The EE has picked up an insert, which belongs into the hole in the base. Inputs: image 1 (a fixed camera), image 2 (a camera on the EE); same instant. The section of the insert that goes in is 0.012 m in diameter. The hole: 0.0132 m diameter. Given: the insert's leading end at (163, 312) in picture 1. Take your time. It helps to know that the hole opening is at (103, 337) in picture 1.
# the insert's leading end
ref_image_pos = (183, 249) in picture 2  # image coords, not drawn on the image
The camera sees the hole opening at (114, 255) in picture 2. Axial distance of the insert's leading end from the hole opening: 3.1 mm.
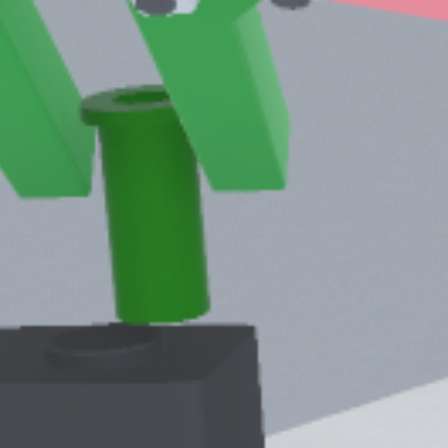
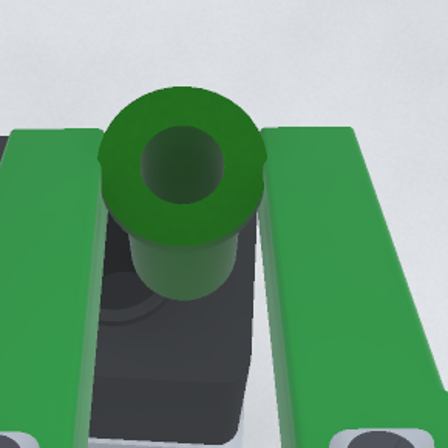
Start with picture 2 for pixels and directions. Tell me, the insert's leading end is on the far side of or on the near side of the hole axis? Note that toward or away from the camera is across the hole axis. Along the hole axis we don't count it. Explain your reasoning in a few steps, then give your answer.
Picture 2: tip at (183, 249), hole at (114, 255)
Picture 1: tip at (163, 312), hole at (103, 337)
Let g be the gap along the axis, d the offset away from picture 2's camera, and s the offset to the right in picture 2
s ≈ 8.1 mm
In picture 2 it looks -0.7 mm out along the axis: 0.32 g + 0.94 d - 0.08 s = -0.7
In picture 1 it looks 2.5 mm out along the axis: 0.97 g + 0.23 d - 0.04 s = 2.5
Solving: g = 3.2 mm, d = -1.1 mm
Answer: near side

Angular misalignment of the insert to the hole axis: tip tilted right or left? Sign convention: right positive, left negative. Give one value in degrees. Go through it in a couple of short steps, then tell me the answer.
Tip at (183, 249)
20 mm back along its center line: (182, 190)
If it were straight, that would be at (183, 186)
The difference has a component of 0.9 px left
At about 9.99 px/mm, that's 0.9 / 9.99 = 0.1 mm
Its back end leans asin(0.1 / 20) = 0° that way
Answer: 0

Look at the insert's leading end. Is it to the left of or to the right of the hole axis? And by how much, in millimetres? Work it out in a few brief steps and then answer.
Tip at (183, 249), hole at (114, 255)
Gap along the axis ≈ 3.1 mm
Pushed straight in, it lands at (183, 258)
Its miss has a component of 69.0 px right
Scale that way ≈ 8.57 px/mm
Offset = 69.0 / 8.57 = 8.1 mm
Answer: right, 8.1 mm

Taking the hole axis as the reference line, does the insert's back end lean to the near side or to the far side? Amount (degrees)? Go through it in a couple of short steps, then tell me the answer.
If it were straight, the insert would be seen about 19° from end-on
It's seen about 17° from end-on
Its back end leans 19 - 17 = 2° to the near side, so its tip points to the far side
Answer: near side, 2°

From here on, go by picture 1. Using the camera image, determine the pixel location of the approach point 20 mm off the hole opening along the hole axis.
(89, 180)

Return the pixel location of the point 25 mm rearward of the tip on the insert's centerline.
(145, 115)

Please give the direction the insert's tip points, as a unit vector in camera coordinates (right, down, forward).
[0.08, 0.93, 0.36]

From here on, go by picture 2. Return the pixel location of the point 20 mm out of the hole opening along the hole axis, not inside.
(104, 194)

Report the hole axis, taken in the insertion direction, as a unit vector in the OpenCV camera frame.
[0.00, 0.34, 0.94]

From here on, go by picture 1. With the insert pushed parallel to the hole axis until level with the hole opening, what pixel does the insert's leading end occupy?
(165, 336)

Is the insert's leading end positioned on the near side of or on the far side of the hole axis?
near side

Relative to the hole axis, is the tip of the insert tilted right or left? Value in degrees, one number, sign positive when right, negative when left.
0
